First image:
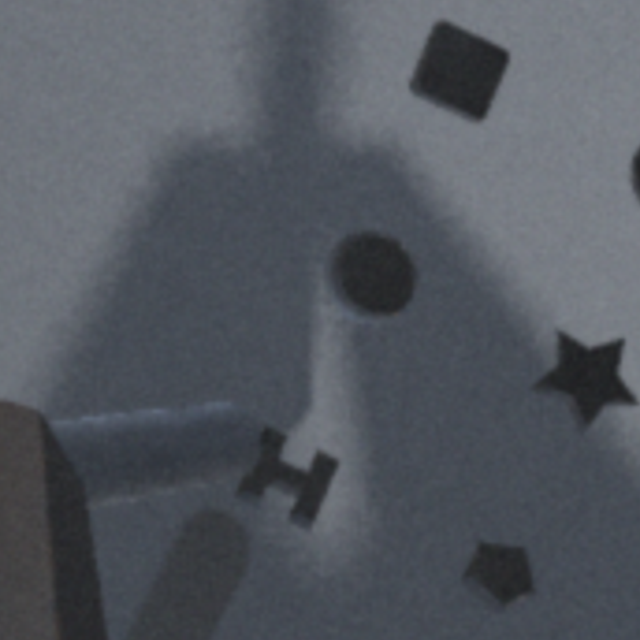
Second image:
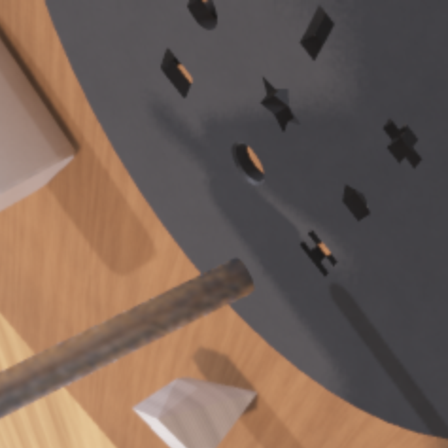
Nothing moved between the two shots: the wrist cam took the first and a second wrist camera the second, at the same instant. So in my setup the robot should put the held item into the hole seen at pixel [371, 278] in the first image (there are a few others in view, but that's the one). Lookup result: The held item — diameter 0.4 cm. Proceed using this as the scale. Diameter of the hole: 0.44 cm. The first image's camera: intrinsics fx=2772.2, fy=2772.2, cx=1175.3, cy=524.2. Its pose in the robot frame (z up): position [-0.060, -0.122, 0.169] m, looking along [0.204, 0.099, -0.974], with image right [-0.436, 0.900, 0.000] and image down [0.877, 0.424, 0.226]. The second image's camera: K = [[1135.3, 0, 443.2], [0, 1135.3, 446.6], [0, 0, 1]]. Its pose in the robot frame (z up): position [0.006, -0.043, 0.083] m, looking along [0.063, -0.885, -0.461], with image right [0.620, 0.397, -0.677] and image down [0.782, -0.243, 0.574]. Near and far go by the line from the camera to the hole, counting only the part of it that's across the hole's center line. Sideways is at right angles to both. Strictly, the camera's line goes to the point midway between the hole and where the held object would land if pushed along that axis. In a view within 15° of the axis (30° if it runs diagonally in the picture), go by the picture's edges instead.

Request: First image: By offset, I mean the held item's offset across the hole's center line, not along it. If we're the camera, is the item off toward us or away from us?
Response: away from us
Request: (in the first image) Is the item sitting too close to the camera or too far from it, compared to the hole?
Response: Too far
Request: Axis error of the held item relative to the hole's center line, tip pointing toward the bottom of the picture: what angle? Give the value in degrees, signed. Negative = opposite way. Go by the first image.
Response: 7
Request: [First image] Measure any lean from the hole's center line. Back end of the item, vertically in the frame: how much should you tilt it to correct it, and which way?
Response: 7°, down
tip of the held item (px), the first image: [222, 442]
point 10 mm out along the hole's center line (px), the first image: [314, 307]
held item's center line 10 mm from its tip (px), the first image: [150, 453]
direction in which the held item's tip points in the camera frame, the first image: [0.00, -0.08, 1.00]
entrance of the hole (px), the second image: [247, 164]
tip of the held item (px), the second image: [243, 275]
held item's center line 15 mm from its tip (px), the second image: [116, 337]
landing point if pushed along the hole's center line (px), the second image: [296, 240]
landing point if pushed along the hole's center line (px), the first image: [269, 414]
